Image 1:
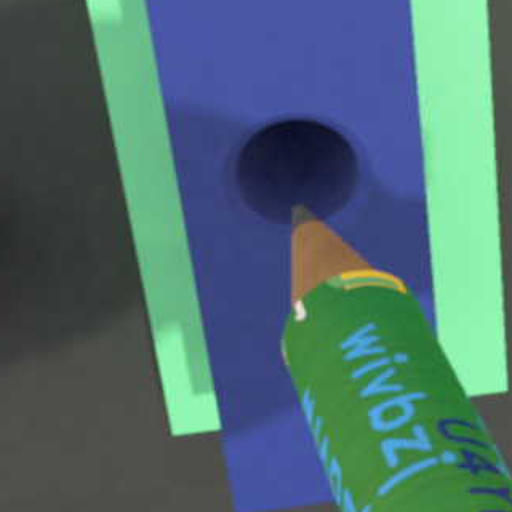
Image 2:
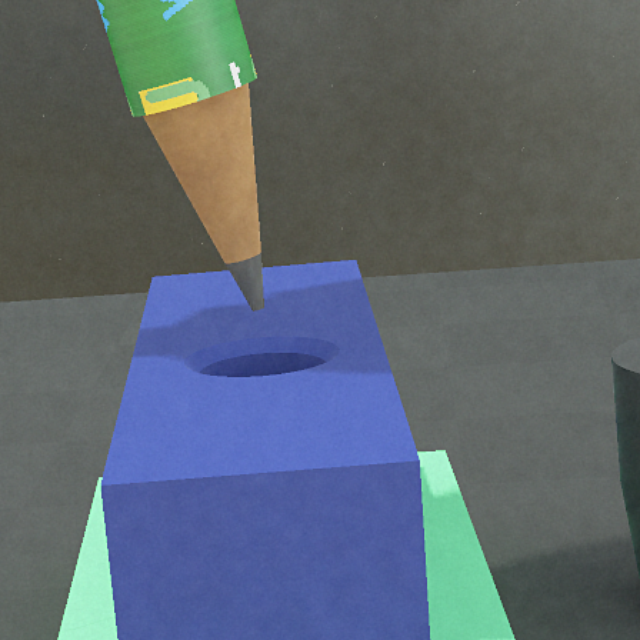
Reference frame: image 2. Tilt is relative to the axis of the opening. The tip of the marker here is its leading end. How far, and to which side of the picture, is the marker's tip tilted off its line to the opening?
12° to the right

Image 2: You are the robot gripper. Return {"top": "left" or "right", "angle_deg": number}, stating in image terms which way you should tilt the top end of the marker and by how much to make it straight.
{"top": "right", "angle_deg": 12}

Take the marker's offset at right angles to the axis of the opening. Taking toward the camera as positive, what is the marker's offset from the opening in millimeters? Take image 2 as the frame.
-1.3 mm
